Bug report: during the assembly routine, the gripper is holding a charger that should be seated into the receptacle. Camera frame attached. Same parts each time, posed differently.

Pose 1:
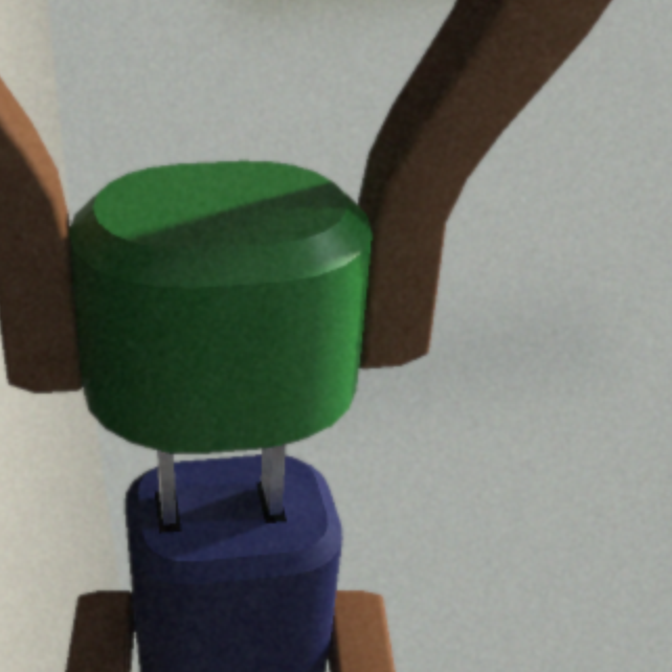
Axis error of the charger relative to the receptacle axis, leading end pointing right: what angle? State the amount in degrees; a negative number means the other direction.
0

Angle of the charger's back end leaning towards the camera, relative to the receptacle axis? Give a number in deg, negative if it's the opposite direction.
0

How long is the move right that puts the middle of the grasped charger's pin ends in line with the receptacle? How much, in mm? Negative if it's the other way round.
0.0

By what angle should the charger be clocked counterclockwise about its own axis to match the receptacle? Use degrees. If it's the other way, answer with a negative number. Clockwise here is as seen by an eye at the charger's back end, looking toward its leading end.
0

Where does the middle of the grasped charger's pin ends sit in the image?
[219, 503]

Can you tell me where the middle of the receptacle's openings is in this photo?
[219, 506]

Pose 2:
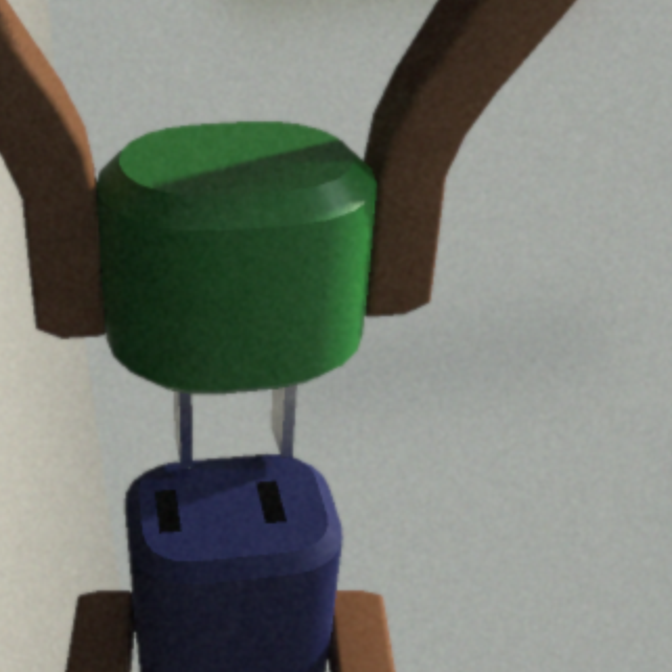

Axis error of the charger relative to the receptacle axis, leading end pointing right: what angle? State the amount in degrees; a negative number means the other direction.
0

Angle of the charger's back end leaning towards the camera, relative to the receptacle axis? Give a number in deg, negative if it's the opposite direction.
0

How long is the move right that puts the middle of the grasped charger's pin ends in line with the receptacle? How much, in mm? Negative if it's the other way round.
-1.6

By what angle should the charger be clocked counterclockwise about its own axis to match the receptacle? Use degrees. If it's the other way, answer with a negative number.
-2

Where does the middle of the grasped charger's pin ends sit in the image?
[233, 449]

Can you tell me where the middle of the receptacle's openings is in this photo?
[219, 506]

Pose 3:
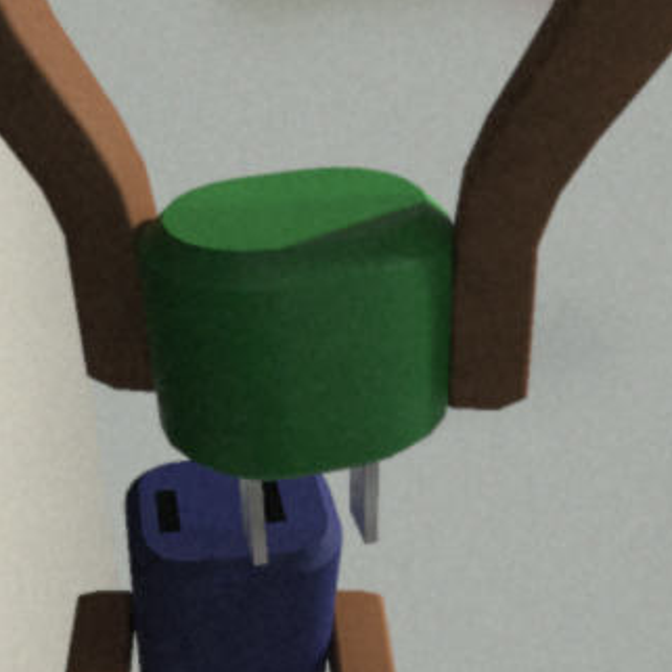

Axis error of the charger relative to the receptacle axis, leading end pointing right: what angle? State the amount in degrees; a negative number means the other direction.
+5

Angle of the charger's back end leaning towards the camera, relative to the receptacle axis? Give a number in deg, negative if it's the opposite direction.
-5

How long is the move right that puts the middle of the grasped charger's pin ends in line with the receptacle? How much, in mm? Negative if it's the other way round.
-10.8

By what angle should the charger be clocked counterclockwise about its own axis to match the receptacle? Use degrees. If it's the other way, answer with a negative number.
-2

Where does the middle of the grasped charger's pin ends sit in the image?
[310, 539]

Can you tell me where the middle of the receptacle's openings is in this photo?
[219, 506]

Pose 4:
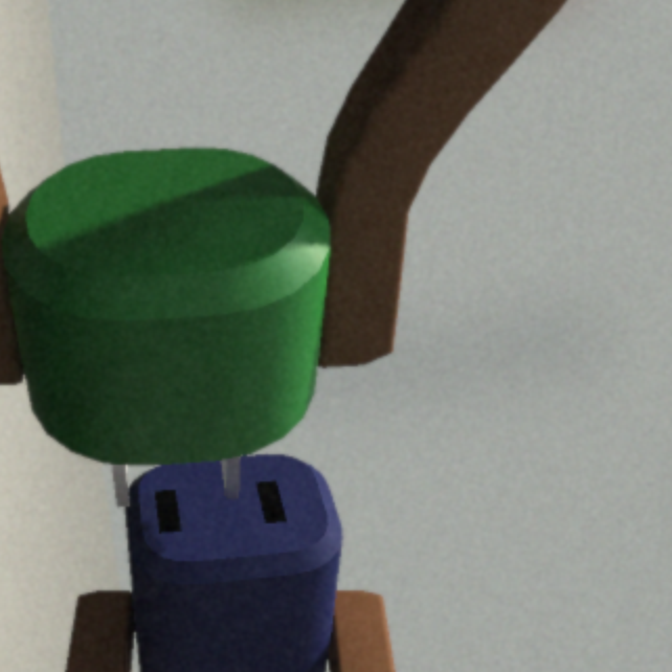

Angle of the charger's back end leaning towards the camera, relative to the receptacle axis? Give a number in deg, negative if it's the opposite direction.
+10

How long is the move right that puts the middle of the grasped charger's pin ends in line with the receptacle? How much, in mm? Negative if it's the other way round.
+5.2

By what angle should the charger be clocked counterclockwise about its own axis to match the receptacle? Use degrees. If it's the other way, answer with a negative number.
+2

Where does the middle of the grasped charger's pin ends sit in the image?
[176, 483]

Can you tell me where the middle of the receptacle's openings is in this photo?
[219, 506]

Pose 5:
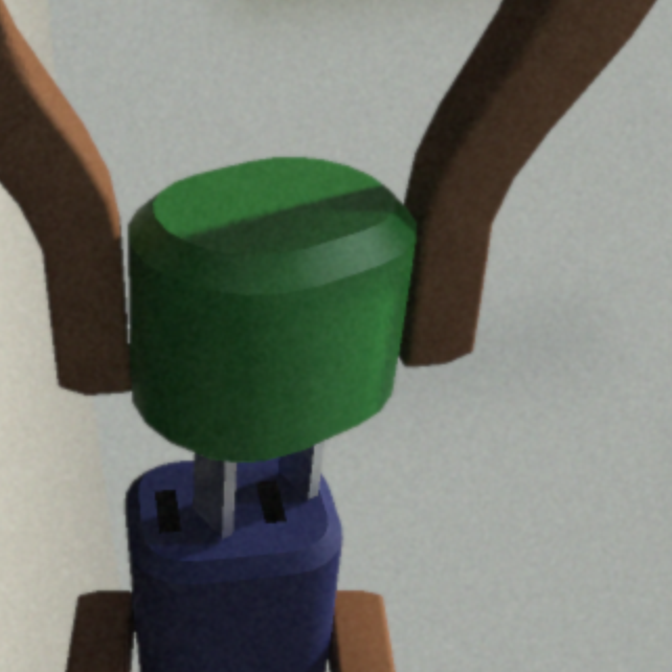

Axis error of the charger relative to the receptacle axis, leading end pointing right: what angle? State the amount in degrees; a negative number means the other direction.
-1

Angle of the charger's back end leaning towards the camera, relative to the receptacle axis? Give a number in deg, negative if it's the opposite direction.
0

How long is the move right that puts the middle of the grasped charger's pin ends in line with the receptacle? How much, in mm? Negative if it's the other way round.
-4.4

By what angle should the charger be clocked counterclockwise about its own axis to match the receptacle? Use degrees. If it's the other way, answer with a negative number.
-26

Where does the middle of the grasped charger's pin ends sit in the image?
[256, 503]

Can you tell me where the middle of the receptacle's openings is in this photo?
[219, 506]

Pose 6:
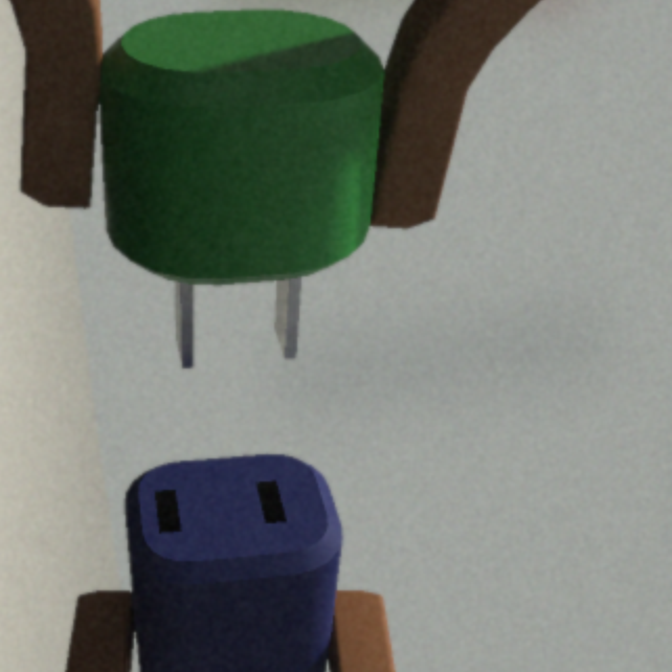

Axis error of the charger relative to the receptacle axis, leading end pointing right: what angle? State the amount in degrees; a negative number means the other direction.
0

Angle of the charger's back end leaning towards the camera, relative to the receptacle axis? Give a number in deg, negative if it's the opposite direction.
+3

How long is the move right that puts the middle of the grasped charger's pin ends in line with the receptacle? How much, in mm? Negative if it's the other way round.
-1.8

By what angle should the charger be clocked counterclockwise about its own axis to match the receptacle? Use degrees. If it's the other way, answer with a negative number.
-1

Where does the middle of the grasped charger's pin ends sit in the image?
[235, 350]

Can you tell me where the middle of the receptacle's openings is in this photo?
[219, 506]

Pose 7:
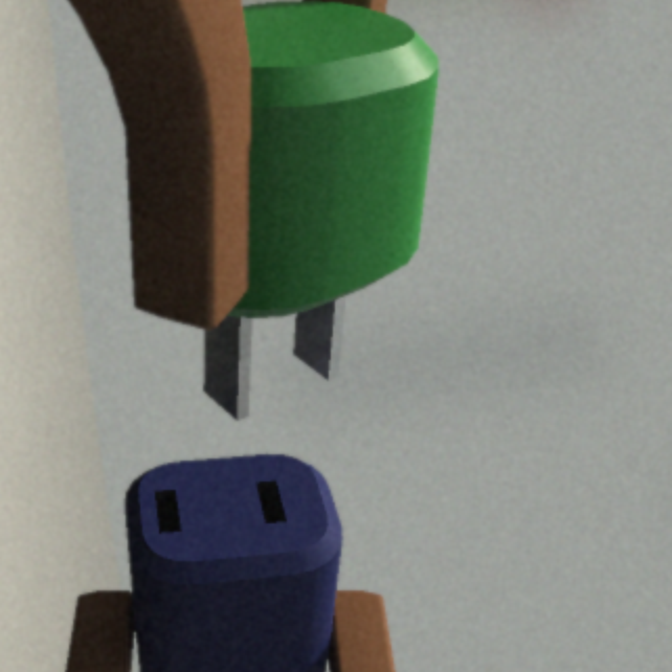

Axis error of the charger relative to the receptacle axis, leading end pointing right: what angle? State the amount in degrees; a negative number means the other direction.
-1

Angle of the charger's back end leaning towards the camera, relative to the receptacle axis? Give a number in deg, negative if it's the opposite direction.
0

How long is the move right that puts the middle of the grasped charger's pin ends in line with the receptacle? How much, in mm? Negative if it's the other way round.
-5.8

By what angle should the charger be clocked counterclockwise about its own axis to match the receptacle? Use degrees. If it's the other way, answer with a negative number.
-28

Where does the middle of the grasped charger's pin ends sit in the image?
[271, 386]

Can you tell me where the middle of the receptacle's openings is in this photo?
[219, 506]
